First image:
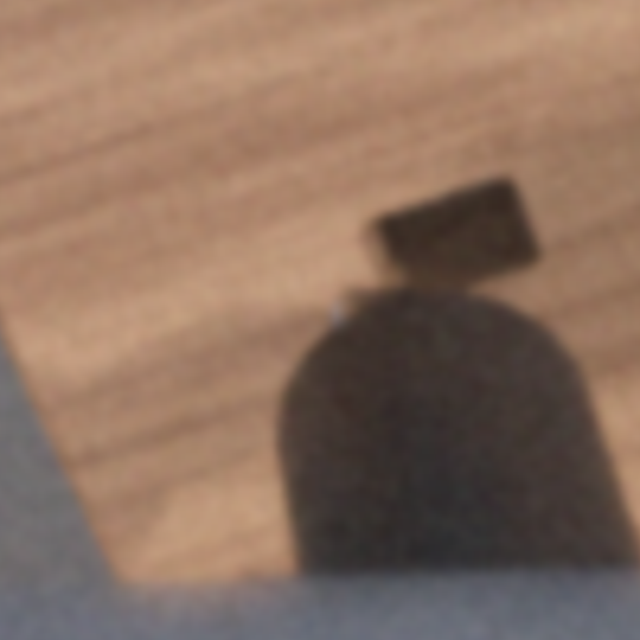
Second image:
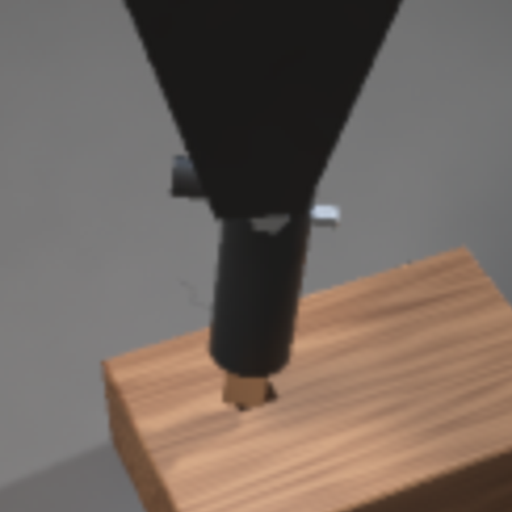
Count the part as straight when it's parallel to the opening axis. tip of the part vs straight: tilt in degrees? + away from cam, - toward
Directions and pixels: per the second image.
-2°
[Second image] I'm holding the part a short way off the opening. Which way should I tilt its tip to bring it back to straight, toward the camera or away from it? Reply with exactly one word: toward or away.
away
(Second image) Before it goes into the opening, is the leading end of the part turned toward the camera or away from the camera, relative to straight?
toward
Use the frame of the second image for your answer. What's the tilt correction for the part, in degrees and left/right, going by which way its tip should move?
7° right
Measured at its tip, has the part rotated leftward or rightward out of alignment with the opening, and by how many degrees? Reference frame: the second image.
Leftward, 7°
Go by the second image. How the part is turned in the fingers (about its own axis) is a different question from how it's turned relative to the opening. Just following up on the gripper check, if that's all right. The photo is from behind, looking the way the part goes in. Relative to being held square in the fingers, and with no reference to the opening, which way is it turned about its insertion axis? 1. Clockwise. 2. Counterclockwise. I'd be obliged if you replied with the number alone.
1
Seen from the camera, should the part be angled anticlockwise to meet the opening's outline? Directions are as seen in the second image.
Yes
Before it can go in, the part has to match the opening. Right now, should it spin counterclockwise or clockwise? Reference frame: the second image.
counterclockwise
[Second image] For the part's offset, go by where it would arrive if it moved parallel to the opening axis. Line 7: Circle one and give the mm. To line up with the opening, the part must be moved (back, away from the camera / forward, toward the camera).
Back, away from the camera, 2.1 mm
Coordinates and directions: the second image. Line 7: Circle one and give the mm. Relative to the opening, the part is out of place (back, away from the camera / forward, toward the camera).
Forward, toward the camera, 2.1 mm
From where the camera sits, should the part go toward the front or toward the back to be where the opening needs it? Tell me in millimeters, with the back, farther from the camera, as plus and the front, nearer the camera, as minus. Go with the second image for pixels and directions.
+2.1 mm
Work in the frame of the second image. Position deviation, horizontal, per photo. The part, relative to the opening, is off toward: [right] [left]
Left
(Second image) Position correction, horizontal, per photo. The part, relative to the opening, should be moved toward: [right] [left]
Right
